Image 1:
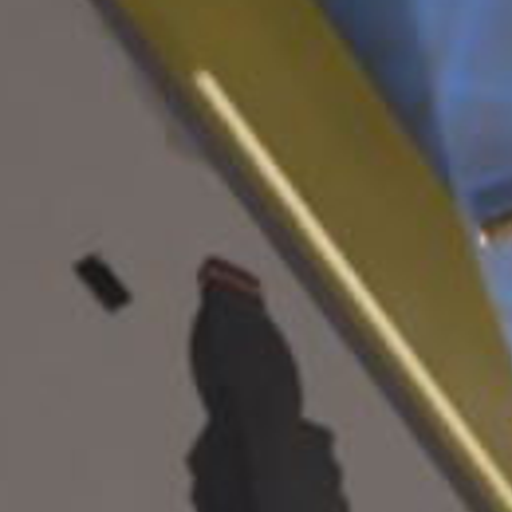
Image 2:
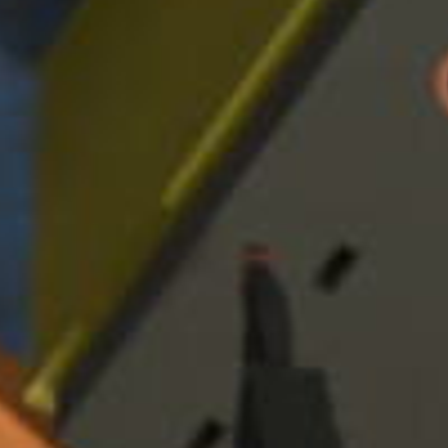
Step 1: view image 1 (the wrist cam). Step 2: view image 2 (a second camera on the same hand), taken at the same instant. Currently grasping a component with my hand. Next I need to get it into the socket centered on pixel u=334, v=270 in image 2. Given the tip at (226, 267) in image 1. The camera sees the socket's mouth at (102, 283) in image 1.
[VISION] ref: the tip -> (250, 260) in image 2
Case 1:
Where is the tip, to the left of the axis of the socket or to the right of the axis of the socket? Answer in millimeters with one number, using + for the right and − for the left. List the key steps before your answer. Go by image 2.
Tip at (250, 260), socket at (334, 270)
Gap along the axis ≈ 13.5 mm
Pushed straight in, it lands at (241, 209)
Its miss has a component of 77.9 px to the left
Scale that way ≈ 9.31 px/mm
Offset = 77.9 / 9.31 = 8.4 mm
Answer: -8.4

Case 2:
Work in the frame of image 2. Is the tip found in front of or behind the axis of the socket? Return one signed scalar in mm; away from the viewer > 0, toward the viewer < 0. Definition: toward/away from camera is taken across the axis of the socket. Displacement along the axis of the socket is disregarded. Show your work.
Image 2: tip at (250, 260), socket at (334, 270)
Image 1: tip at (226, 267), socket at (102, 283)
Let g be the gap along the axis, d the offset away from image 2's camera, and s the offset to the right in image 2
s ≈ -8.4 mm
In image 2 it looks -3.1 mm out along the axis: 0.43 g + 0.9 d + 0.04 s = -3.1
In image 1 it looks 10.7 mm across the axis (right is positive): -0.99 d - 0.16 s = 10.7
Solving: g = 13.4 mm, d = -9.5 mm
Answer: -9.5

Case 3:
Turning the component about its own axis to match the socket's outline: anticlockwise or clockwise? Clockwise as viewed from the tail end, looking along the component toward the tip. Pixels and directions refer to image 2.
Clockwise
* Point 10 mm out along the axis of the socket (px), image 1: (103, 327)
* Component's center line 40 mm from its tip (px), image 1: (266, 486)
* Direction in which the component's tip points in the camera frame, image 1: [-0.01, -0.51, 0.86]
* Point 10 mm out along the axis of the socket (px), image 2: (344, 309)
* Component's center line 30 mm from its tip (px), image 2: (275, 392)
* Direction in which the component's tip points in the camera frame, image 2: [-0.01, -0.51, 0.86]
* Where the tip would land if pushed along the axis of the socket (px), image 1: (218, 210)
